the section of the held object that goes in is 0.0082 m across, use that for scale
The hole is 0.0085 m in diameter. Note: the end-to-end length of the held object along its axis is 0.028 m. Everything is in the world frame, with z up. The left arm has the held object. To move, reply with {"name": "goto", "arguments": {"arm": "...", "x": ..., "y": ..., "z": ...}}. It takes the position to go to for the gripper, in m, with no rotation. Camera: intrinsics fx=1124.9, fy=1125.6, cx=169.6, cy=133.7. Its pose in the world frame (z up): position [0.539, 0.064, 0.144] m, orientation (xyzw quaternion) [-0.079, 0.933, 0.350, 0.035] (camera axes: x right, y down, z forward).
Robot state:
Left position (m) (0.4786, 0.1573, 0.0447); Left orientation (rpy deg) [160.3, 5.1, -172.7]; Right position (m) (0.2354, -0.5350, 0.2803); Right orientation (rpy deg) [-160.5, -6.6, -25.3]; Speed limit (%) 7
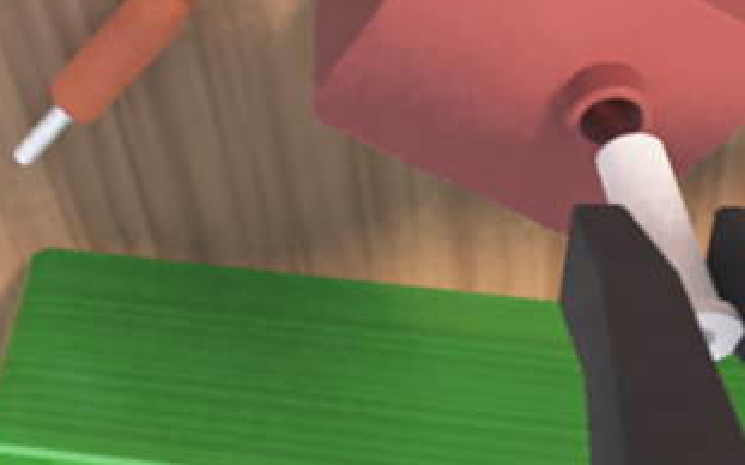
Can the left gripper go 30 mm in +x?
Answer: {"name": "goto", "arguments": {"arm": "left", "x": 0.5086, "y": 0.1573, "z": 0.0447}}
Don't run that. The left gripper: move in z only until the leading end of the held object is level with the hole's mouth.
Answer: {"name": "goto", "arguments": {"arm": "left", "x": 0.4786, "y": 0.1573, "z": 0.0370}}
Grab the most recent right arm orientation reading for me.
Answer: [-160.5, -6.6, -25.3]
